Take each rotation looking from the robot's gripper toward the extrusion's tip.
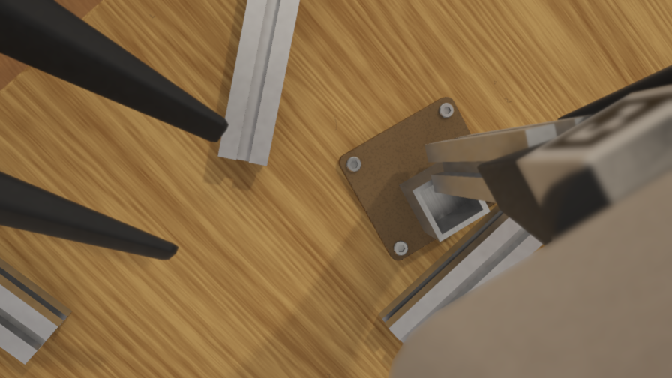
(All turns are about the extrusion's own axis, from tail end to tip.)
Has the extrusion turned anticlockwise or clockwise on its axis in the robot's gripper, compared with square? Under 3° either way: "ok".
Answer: Clockwise
